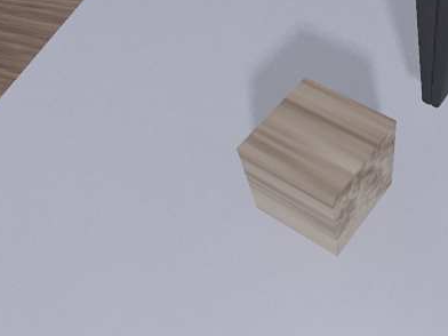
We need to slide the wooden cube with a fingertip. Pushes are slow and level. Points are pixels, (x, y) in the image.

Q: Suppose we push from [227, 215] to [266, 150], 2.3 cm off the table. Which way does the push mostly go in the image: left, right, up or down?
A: up

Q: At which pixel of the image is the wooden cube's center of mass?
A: [321, 167]

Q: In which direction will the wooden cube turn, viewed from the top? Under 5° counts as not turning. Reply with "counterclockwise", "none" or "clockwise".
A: clockwise
